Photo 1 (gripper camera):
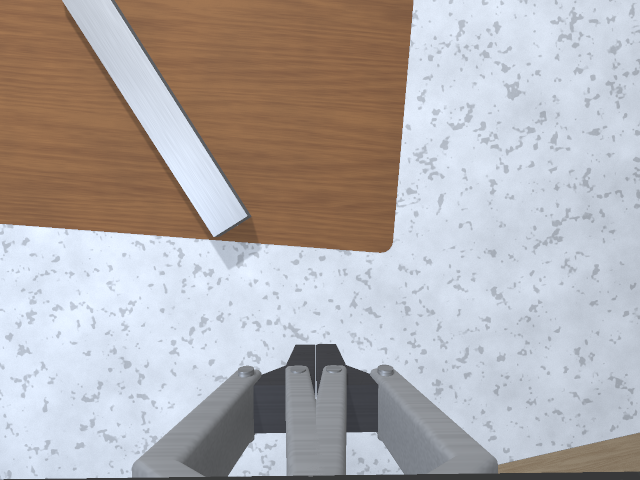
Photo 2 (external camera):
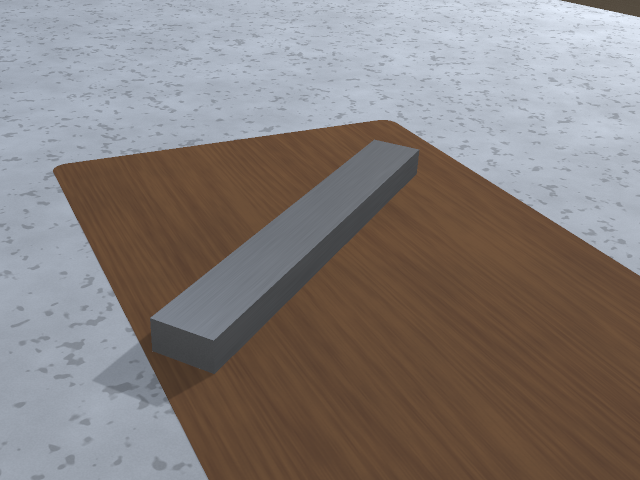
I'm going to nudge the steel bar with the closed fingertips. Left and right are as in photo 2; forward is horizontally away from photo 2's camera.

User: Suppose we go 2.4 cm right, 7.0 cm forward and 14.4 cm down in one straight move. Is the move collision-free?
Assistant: Yes.
